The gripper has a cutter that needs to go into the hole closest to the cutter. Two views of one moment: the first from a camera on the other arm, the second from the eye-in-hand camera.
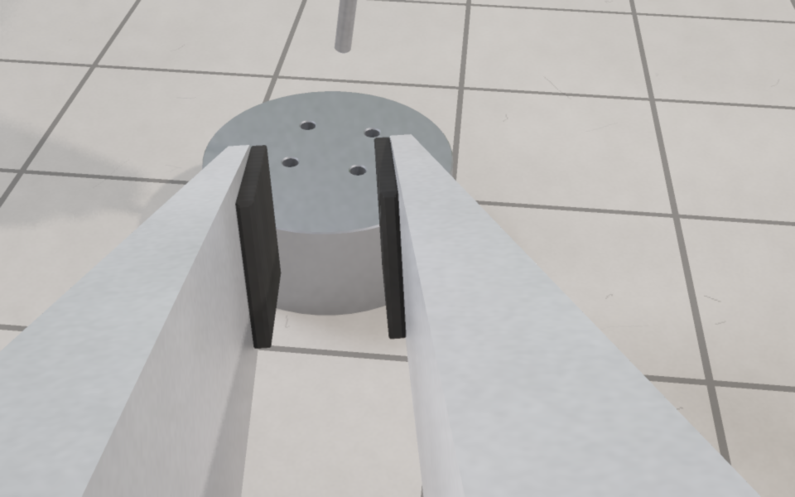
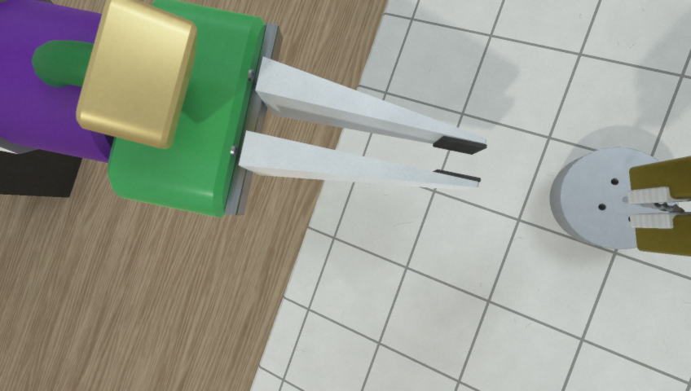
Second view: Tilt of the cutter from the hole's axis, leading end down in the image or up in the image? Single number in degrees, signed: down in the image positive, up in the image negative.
-5
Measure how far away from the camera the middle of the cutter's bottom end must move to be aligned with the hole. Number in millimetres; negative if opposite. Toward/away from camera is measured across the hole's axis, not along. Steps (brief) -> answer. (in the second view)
The second view: leading end at [626, 199], hole at [602, 207]
The first view: leading end at [342, 49], hole at [357, 170]
Let g be the gap along the axis, d the offset away from the second view's camera, and s the offset downward in the second view
s ≈ -2.7 mm
In the second view it looks 9.1 mm out along the axis: 0.33 g + 0.94 d + 0.02 s = 9.1
In the first view it looks 22.7 mm out along the axis: 0.82 g + 0.55 d + 0.17 s = 22.7
Solving: g = 28.4 mm, d = -0.2 mm
Answer: 0.2
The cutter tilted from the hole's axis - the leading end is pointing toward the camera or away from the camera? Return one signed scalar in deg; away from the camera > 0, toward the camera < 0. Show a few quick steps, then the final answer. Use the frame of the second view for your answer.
If it were straight, the cutter would be seen about 22° from end-on
It's seen about 16° from end-on
Its back end leans 22 - 16 = 6° toward the camera, so its leading end points away from the camera
Answer: 6
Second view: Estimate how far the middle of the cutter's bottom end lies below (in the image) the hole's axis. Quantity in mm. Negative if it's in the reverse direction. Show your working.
Leading end at [626, 199], hole at [602, 207]
Gap along the axis ≈ 28.4 mm
Pushed straight in, it lands at [601, 201]
Its miss has a component of 5.2 px up in the image
Scale that way ≈ 1.93 px/mm
Offset = 5.2 / 1.93 = 2.7 mm
Answer: -2.7
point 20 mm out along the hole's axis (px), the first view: [356, 85]
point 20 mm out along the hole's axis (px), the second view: [619, 206]
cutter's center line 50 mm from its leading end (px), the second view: [677, 209]
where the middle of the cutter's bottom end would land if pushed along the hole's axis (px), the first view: [345, 172]
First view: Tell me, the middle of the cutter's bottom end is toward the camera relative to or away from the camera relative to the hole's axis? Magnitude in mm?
toward, 1.0 mm
